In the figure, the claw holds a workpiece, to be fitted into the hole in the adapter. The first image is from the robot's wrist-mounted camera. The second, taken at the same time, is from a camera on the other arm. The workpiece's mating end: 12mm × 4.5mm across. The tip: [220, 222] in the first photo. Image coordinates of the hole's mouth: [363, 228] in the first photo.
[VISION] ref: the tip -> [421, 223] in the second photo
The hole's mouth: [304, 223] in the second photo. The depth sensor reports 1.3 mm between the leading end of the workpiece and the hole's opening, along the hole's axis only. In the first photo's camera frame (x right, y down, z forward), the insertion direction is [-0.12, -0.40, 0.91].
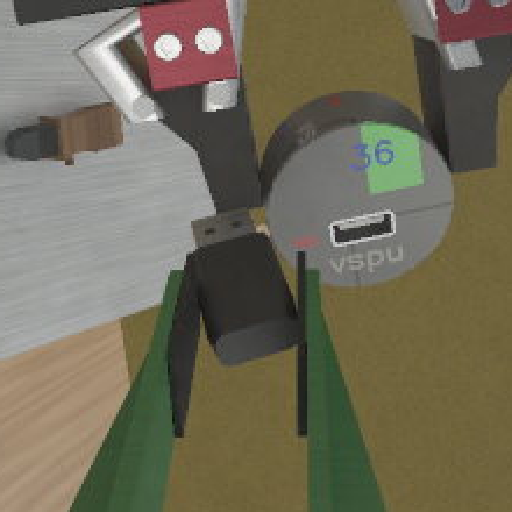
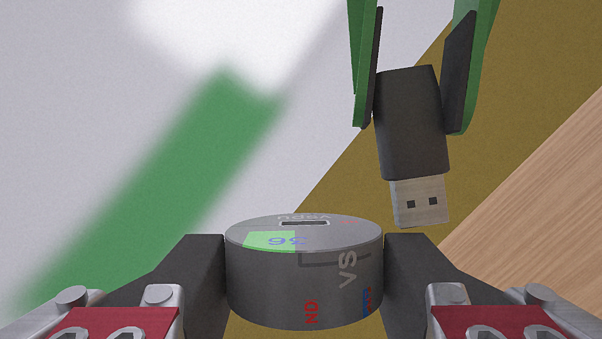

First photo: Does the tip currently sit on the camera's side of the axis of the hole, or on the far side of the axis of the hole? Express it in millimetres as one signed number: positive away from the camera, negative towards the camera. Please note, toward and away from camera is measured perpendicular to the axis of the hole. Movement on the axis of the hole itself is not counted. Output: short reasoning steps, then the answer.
The first photo: tip at [220, 222], hole at [363, 228]
The second photo: tip at [421, 223], hole at [304, 223]
Let g be the gap along the axis, d the offset away from the first photo's camera, and s the offset to the right in the first photo
s ≈ -28.6 mm
In the first photo it looks -10.3 mm out along the axis: 0.57 g + 0.81 d + 0.11 s = -10.3
In the second photo it looks -0.7 mm out along the axis: 0.98 g + 0.22 d - 0.01 s = -0.7
Solving: g = 1.2 mm, d = -9.6 mm
Answer: -9.6
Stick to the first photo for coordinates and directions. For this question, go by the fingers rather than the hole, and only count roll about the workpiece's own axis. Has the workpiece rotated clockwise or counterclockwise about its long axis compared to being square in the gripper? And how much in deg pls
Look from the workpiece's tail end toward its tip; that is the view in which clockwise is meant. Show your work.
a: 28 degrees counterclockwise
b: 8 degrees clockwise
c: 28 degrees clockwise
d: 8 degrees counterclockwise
Across its tip, its midline runs from [191, 230] to [249, 214]
Square in the fingers, that would run from [191, 226] to [249, 218]
So it's rolled about 8° counterclockwise
Answer: d
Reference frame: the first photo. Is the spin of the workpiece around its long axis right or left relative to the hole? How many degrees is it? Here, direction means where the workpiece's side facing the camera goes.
1 degree right
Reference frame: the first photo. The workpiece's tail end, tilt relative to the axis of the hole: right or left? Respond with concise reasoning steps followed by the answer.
Tip at [220, 222]
30 mm back along its center line: [249, 313]
If it were straight, that would be at [226, 318]
The difference has a component of 23.3 px right
At about 5.88 px/mm, that's 23.3 / 5.88 = 4.0 mm
Its tail end leans asin(4.0 / 30) = 8° that way, so its tip points left
Answer: Right
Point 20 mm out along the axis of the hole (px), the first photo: [382, 287]
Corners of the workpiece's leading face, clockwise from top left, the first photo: [189, 220], [247, 205], [251, 223], [194, 239]
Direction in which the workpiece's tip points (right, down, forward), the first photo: [-0.25, -0.38, 0.89]
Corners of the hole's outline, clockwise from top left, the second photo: [281, 221], [325, 220], [327, 224], [281, 225]
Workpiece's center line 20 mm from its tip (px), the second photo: [410, 143]
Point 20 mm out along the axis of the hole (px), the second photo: [302, 150]
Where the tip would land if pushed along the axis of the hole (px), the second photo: [421, 229]
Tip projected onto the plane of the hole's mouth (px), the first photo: [220, 219]
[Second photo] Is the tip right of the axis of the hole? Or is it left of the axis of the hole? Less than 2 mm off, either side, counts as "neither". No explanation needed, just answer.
Right
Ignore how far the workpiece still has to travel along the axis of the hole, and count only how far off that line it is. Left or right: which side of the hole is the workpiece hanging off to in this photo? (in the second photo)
right
